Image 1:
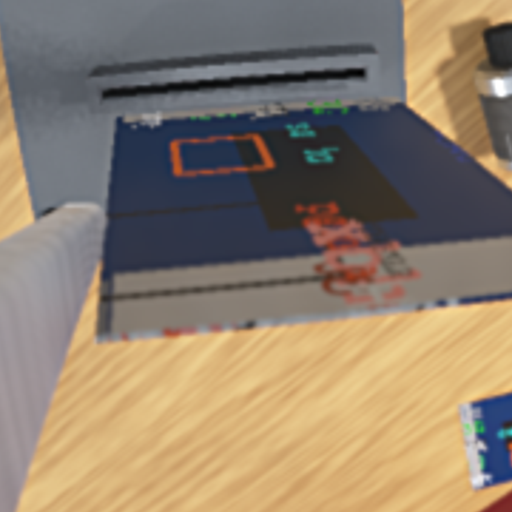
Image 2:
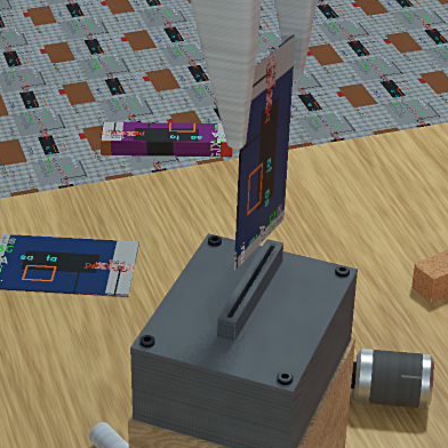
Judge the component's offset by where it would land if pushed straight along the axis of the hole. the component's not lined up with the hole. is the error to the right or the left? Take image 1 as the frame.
to the right

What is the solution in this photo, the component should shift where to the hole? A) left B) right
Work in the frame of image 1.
A

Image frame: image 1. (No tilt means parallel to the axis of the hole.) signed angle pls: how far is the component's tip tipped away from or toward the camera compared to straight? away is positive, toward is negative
+4°

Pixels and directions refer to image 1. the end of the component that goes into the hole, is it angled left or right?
left

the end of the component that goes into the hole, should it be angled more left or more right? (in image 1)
right

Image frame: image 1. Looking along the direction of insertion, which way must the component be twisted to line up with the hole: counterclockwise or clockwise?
counterclockwise

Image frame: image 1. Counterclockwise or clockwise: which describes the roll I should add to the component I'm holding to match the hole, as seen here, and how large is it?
Counterclockwise, 3°.
